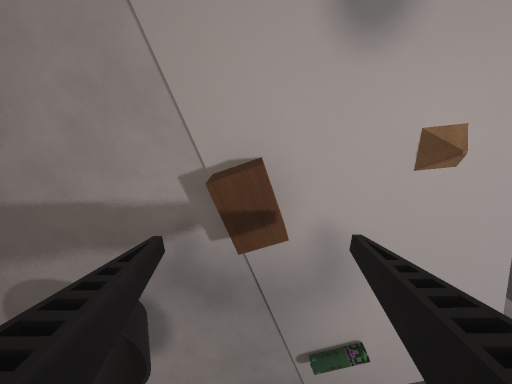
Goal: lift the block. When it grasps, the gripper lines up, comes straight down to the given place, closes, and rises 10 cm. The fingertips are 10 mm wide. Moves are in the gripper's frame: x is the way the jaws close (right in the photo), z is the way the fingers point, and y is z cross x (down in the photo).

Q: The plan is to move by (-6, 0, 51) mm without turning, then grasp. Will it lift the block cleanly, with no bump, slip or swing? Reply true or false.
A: true

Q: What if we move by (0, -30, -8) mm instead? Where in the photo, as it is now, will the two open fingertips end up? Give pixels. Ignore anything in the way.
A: (143, 199) and (370, 197)

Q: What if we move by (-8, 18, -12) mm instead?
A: (144, 287) and (339, 285)

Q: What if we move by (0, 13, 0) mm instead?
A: (167, 262) and (346, 261)

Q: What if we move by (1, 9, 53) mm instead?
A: (195, 213) and (320, 212)
